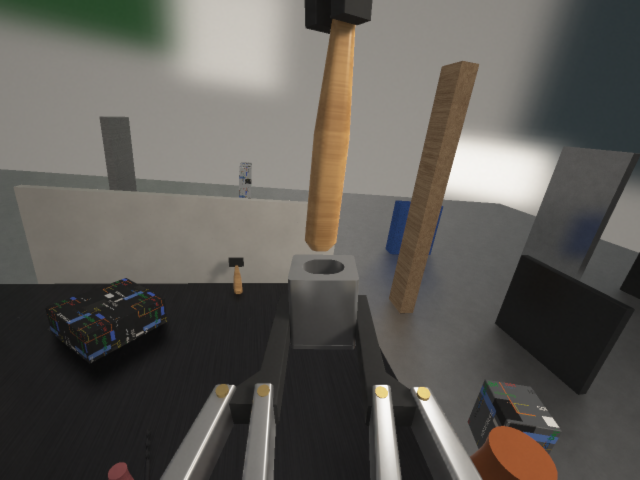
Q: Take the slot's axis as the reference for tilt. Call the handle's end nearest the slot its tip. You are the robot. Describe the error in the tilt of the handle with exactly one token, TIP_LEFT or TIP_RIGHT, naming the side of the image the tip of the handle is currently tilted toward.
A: TIP_LEFT
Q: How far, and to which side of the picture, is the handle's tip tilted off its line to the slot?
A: 5° to the left
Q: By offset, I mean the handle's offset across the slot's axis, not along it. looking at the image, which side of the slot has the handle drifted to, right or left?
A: left
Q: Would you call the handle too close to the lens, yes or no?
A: Yes
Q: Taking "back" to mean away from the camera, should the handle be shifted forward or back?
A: back
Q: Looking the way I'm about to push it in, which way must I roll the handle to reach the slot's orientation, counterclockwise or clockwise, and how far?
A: Clockwise, 14°.
